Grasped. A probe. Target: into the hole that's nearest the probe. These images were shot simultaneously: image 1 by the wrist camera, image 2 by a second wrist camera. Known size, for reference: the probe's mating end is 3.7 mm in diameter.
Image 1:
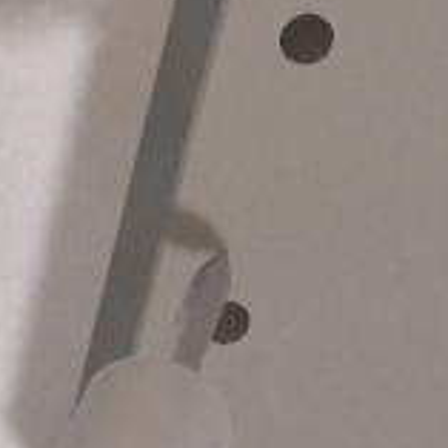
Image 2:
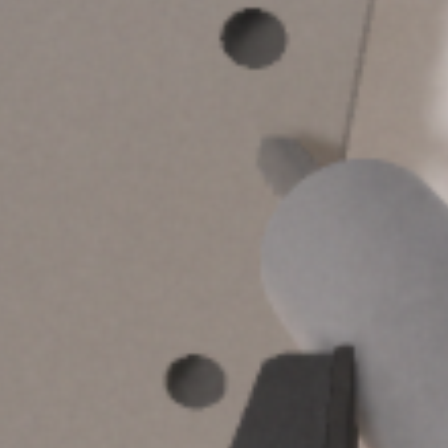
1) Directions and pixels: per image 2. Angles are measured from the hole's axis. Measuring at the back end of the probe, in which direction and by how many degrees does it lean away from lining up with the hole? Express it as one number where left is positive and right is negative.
-16°
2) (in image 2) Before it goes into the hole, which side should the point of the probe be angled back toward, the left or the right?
It should be angled back toward the right.
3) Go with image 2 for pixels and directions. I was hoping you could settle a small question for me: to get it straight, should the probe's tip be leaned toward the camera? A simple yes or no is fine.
Yes
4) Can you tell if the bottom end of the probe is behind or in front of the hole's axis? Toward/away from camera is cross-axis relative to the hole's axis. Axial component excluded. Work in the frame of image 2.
behind
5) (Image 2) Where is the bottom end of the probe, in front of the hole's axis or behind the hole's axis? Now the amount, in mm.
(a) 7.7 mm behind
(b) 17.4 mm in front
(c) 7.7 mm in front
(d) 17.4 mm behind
a
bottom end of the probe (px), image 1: (225, 249)
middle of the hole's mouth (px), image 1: (225, 322)
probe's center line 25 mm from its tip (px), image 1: (157, 416)
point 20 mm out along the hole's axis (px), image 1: (250, 436)
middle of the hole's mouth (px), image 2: (253, 38)
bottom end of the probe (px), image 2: (264, 139)
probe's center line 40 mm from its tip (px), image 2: (424, 338)
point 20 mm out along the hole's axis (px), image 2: (226, 164)
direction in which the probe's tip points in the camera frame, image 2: [-0.30, -0.20, 0.93]
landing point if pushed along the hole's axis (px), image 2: (264, 137)
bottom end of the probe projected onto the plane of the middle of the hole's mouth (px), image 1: (225, 248)
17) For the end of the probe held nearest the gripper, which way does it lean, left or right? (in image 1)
left
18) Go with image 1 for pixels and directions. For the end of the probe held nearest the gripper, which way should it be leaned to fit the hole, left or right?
right
